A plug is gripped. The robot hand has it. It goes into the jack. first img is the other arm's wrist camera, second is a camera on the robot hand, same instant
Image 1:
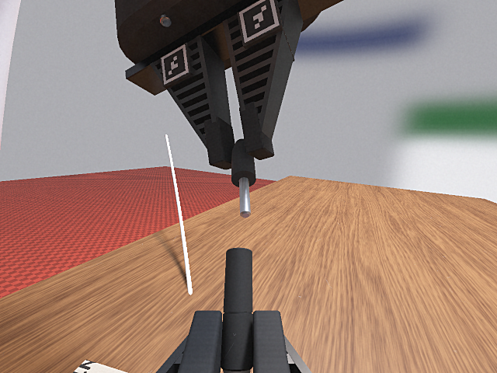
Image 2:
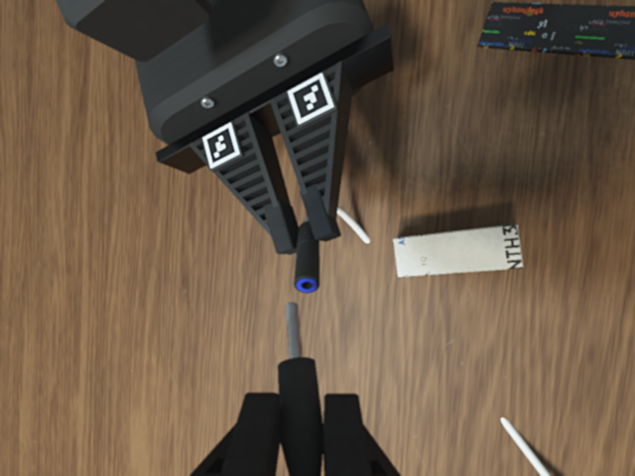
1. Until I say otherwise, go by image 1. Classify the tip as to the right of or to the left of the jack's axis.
Right
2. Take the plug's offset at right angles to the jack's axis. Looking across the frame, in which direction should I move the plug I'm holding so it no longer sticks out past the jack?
To the left.
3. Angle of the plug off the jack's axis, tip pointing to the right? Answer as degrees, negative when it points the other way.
2
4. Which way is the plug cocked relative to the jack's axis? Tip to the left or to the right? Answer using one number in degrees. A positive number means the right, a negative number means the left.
2
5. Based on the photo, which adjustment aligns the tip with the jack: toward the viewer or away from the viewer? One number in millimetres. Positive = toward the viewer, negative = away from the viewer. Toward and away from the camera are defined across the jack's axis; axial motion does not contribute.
-5.4
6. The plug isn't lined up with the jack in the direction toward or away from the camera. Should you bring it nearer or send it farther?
Farther
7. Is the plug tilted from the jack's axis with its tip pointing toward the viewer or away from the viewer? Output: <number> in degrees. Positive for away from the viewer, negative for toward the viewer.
-12
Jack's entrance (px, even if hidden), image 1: (239, 250)
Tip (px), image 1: (245, 215)
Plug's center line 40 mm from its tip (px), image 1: (242, 146)
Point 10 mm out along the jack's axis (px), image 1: (239, 224)
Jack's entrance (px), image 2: (306, 285)
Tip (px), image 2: (291, 304)
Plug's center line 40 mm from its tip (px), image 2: (305, 468)
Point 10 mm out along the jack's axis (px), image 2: (305, 308)
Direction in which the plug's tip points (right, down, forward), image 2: [-0.13, -0.74, 0.66]
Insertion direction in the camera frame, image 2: [0.00, -0.63, 0.78]
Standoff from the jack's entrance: 11.2 mm
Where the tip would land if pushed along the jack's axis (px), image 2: (294, 277)
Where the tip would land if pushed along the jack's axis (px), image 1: (245, 246)
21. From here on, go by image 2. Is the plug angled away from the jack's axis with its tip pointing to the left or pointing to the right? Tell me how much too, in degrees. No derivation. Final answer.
Left, 8°
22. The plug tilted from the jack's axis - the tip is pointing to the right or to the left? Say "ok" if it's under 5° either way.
Left
